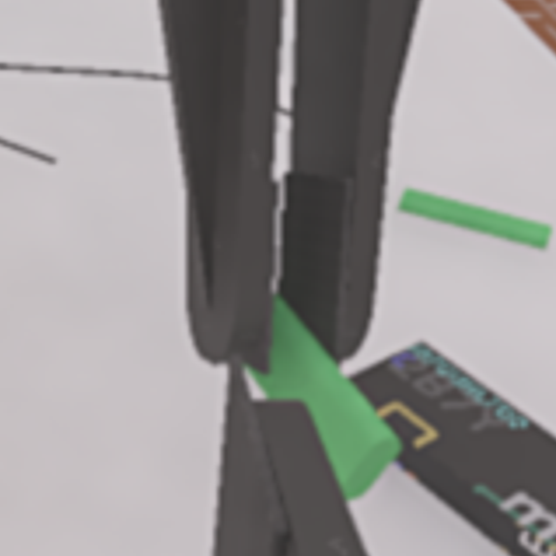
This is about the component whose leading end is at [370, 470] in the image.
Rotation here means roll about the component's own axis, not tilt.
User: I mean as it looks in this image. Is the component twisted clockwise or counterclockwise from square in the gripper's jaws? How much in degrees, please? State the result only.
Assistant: Clockwise, 23°
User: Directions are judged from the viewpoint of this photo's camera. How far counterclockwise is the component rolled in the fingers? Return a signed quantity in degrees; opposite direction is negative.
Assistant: -23
